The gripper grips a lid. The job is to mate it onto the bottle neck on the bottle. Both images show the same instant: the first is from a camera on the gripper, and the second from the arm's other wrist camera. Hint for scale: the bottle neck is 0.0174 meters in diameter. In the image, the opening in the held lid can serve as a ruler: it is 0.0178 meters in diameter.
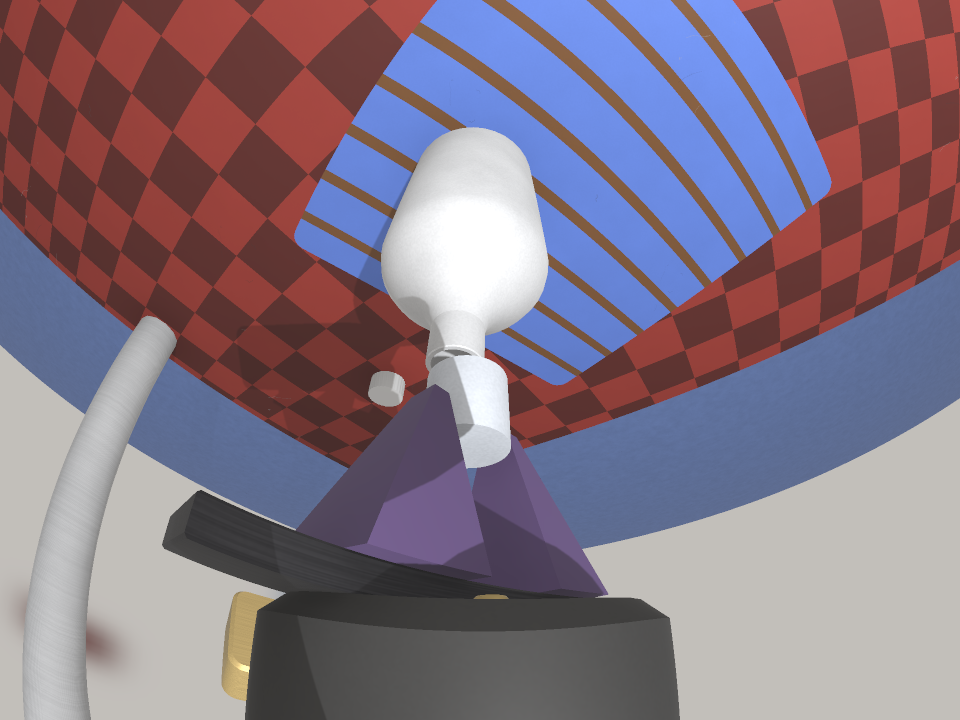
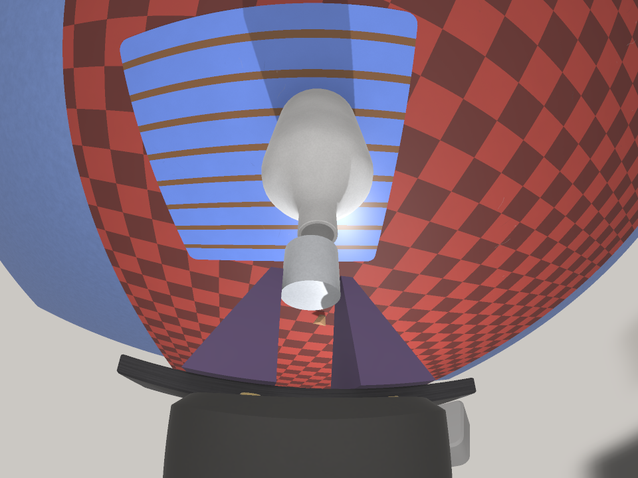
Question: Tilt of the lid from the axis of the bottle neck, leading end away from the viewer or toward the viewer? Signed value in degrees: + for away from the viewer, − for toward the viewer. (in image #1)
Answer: +2

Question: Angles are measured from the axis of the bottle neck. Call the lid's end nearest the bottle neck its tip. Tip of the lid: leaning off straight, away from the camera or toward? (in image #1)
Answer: Away

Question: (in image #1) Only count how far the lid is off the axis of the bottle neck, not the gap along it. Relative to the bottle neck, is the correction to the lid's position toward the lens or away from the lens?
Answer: Away from the lens

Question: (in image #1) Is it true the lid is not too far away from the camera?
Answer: Yes

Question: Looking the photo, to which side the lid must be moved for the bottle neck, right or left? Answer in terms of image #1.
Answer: Left
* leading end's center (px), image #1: (467, 381)
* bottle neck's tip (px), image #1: (454, 365)
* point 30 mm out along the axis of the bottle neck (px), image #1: (446, 458)
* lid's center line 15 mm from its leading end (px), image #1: (466, 426)
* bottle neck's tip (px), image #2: (317, 235)
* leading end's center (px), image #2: (311, 252)
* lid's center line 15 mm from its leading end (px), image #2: (310, 282)
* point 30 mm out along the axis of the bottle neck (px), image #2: (317, 295)
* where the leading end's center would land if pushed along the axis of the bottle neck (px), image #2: (311, 241)
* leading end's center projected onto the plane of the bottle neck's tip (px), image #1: (468, 363)

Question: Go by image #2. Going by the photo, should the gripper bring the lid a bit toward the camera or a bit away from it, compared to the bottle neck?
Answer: A bit toward the camera, 3.4 mm.

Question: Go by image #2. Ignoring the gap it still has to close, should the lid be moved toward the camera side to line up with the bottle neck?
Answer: Yes
